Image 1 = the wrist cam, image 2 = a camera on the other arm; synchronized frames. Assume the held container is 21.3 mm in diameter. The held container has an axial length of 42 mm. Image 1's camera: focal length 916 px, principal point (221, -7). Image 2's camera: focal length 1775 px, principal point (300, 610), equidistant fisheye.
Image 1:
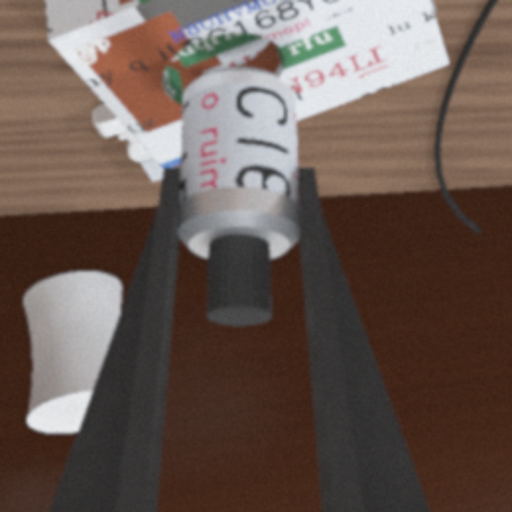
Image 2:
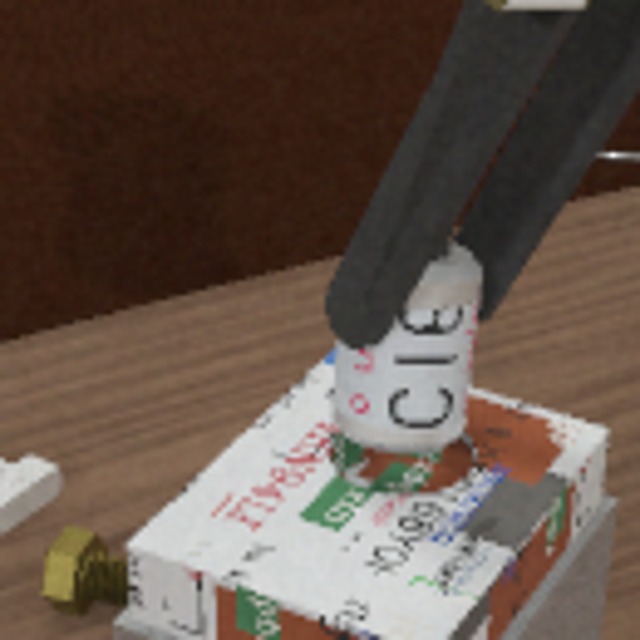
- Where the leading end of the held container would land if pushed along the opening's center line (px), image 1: (233, 70)
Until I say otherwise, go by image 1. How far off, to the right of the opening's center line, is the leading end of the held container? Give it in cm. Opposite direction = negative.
0.20
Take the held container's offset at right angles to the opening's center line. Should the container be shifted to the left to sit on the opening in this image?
Yes
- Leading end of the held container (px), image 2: (396, 432)
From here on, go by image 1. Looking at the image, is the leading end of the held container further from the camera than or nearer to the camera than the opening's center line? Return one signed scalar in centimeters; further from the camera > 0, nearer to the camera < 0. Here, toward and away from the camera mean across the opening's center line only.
-0.01
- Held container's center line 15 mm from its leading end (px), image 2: (405, 344)
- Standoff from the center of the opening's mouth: 0.48 cm
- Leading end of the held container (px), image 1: (239, 90)
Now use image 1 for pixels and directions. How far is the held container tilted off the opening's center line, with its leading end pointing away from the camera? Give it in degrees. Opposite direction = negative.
-4
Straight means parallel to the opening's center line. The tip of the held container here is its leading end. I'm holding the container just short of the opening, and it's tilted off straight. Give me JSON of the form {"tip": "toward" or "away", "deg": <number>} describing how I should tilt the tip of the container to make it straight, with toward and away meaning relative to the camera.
{"tip": "away", "deg": 4}
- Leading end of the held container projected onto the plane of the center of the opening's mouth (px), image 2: (395, 457)
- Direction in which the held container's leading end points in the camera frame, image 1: [0.01, -0.81, 0.58]
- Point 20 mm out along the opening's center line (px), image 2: (405, 346)
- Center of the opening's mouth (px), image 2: (402, 451)
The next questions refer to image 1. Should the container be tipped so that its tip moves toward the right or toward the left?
Its tip should move toward the left.
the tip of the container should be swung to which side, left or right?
left
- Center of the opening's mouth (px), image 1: (224, 73)
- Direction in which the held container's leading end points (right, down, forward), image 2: [-0.08, 0.88, 0.46]
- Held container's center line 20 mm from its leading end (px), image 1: (239, 188)
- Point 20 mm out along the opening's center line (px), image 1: (245, 160)
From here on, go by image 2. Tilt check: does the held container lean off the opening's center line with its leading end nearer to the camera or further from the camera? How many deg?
12 degrees nearer
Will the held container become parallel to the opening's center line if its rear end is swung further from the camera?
No
